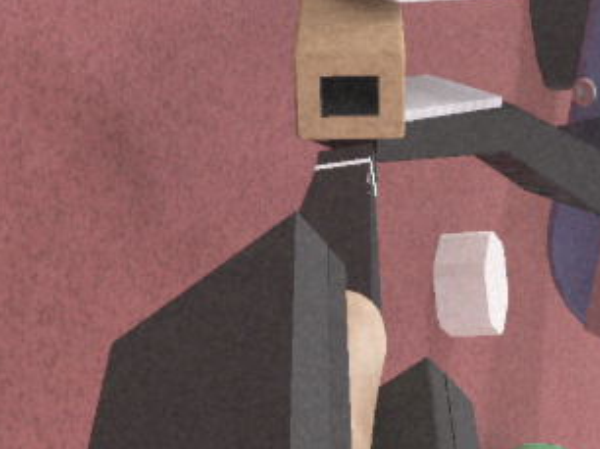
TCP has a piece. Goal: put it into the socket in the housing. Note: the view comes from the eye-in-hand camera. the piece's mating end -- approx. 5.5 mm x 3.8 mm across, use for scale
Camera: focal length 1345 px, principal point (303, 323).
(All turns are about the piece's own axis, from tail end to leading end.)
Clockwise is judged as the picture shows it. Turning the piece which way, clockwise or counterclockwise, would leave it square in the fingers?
counterclockwise
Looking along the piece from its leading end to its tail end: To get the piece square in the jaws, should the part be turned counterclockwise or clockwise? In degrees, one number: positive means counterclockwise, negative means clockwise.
-28.2
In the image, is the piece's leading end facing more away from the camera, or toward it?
away
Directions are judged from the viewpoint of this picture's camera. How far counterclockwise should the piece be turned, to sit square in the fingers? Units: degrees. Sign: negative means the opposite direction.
28.2
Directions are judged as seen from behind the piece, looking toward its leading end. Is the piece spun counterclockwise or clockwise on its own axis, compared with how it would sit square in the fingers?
clockwise
